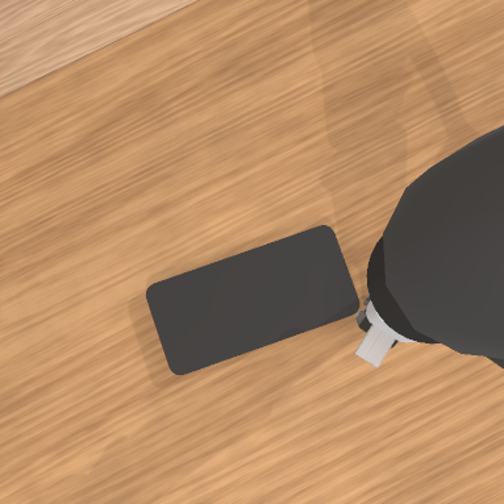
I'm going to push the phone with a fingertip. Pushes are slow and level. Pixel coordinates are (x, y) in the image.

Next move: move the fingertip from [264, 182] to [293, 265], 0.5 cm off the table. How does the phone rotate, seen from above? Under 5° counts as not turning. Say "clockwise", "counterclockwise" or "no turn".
clockwise
